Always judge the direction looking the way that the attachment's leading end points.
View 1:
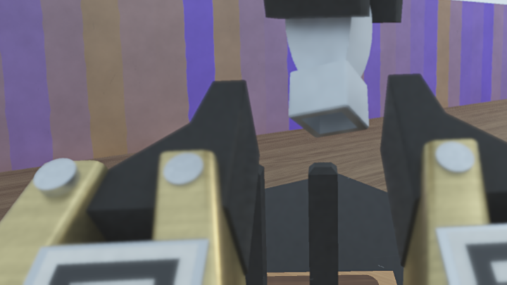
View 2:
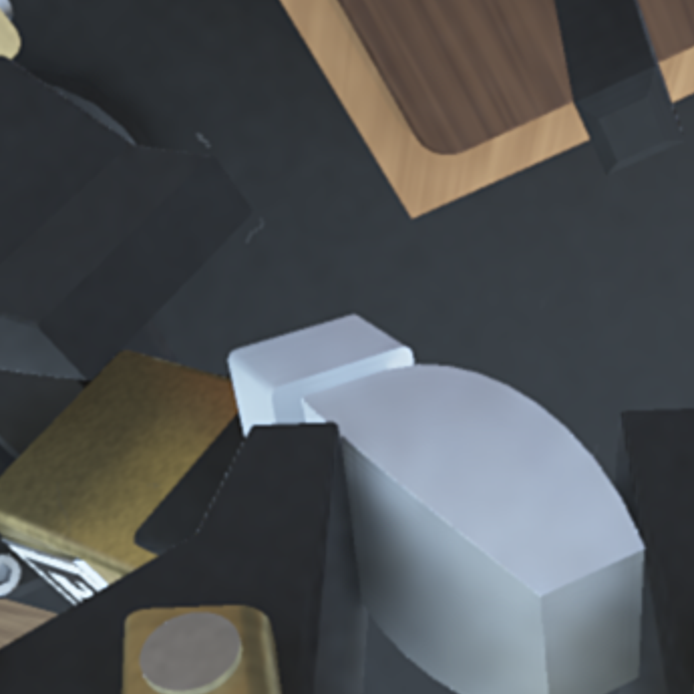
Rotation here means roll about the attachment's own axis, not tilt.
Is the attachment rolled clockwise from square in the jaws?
No

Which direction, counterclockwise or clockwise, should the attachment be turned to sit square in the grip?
Clockwise

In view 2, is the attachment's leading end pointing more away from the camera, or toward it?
Away
